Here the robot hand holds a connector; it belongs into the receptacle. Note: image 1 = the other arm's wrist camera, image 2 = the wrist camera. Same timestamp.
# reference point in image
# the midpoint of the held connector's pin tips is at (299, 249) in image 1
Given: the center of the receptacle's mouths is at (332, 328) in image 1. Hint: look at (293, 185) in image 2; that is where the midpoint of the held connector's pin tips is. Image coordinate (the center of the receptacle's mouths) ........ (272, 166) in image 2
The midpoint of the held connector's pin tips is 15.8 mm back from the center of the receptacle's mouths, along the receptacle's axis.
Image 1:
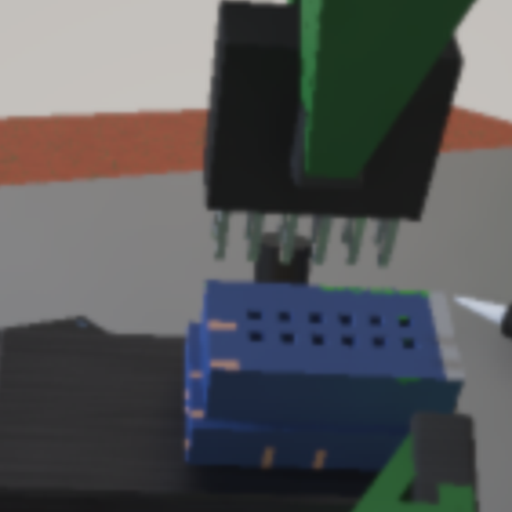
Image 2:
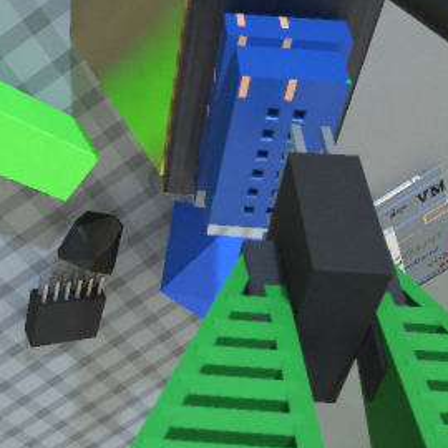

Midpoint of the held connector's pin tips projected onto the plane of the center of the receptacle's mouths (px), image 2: (283, 135)

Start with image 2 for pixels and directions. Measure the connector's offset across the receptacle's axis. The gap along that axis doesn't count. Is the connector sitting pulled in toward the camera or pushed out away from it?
Pulled in toward the camera, 7.1 mm.

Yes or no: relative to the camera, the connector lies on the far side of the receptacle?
No
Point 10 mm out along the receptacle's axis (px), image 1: (343, 283)
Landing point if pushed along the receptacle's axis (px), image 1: (285, 324)

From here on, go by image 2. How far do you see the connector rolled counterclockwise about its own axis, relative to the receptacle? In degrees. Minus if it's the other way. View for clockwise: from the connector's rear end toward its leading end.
1
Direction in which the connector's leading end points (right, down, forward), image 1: [-0.13, 0.65, 0.75]

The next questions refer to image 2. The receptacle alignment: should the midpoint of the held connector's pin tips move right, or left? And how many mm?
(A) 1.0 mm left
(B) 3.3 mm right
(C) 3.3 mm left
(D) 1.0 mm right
C

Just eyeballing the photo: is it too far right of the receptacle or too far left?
It's too far right.
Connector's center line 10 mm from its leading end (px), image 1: (309, 197)
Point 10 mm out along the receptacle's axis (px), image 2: (277, 197)

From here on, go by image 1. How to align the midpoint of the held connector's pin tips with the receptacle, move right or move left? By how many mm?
7.7 mm right

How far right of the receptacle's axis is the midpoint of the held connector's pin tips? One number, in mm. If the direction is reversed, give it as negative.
-7.7
